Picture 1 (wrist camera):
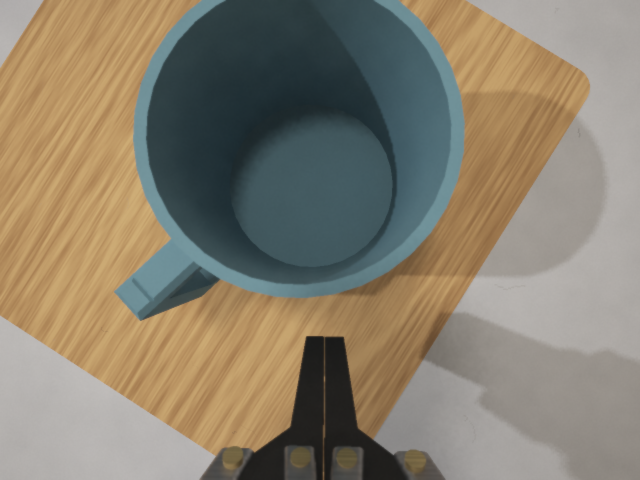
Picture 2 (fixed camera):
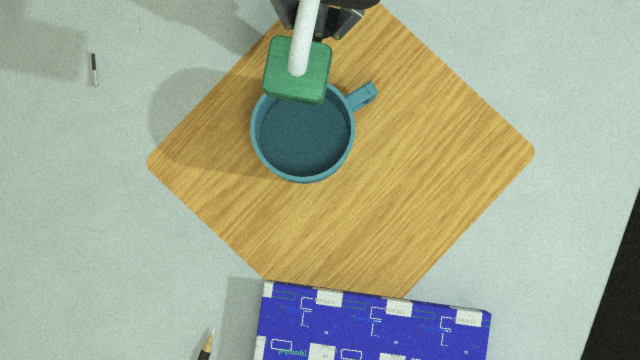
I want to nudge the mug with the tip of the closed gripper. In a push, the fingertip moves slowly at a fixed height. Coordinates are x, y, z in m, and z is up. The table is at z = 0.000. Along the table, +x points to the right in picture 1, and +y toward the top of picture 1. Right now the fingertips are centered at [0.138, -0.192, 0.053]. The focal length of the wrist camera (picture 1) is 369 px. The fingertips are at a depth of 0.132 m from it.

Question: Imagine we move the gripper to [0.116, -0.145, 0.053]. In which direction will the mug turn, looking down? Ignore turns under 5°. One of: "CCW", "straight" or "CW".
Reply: CW

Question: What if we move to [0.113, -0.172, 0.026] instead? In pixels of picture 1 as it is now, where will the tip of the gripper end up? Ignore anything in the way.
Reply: [266, 296]

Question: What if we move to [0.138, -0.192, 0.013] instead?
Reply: [324, 336]
